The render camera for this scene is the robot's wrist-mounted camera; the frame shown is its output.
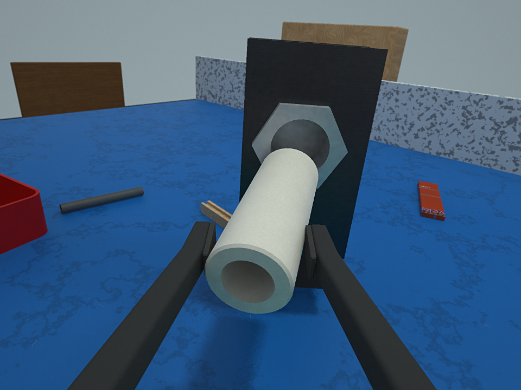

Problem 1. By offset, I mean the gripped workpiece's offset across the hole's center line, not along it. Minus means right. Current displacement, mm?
8.7 mm
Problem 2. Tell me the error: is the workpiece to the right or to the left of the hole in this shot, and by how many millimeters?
To the left, 8.7 millimeters
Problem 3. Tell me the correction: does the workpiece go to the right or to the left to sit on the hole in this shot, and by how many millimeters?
To the right, 8.7 millimeters
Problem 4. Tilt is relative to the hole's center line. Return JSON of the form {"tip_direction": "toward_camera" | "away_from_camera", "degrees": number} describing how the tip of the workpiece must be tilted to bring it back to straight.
{"tip_direction": "away_from_camera", "degrees": 2}
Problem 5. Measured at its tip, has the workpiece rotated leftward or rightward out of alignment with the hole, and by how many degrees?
Rightward, 14°
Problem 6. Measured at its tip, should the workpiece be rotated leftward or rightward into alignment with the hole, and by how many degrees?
Leftward, 14°
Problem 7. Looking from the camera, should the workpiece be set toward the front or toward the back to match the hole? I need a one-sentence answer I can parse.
It should be set toward the front.
